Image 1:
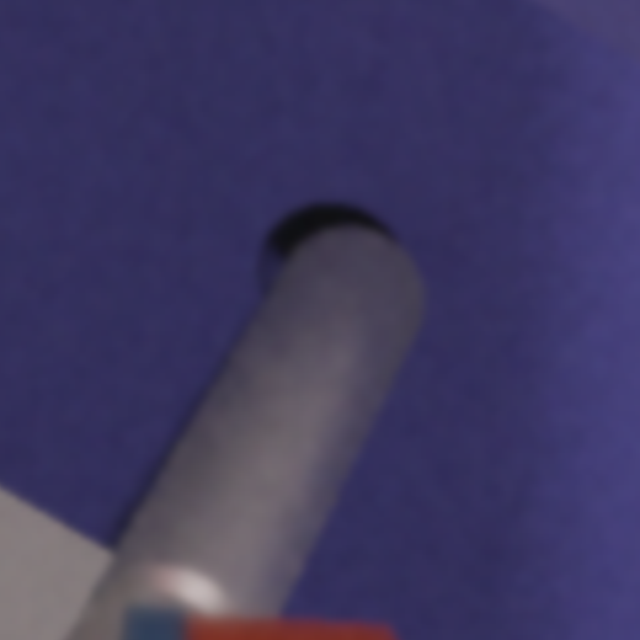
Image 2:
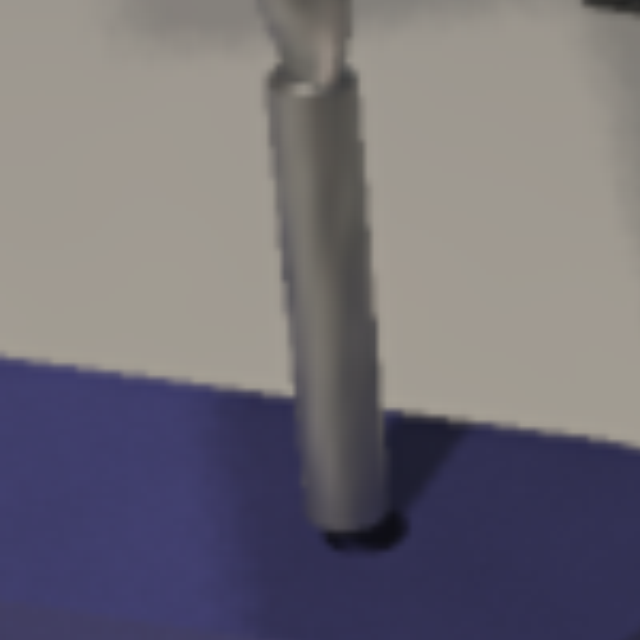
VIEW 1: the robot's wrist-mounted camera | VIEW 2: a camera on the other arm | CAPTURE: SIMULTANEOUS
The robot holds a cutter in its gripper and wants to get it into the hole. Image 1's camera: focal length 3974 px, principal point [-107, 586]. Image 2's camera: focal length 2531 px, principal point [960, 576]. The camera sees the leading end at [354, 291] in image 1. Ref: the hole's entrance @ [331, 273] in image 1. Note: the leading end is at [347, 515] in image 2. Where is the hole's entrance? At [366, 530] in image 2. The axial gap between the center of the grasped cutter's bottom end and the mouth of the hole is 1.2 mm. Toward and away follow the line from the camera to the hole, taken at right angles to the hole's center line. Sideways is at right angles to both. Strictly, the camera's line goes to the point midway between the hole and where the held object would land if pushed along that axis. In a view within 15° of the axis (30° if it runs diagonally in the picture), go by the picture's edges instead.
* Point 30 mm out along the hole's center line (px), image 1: [175, 599]
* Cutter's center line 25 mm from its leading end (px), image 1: [204, 570]
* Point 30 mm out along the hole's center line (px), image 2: [315, 112]
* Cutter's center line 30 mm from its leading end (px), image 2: [312, 89]
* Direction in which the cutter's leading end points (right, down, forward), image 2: [-0.06, 0.83, 0.55]
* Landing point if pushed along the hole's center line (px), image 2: [349, 530]
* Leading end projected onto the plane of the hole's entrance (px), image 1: [359, 280]

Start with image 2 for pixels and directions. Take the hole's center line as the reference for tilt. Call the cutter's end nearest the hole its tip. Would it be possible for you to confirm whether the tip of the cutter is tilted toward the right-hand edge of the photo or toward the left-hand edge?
It is tilted toward the left-hand edge.

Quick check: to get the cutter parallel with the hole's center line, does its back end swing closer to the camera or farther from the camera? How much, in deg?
Closer, 1°

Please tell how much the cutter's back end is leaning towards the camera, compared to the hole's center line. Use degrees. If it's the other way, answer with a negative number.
-1
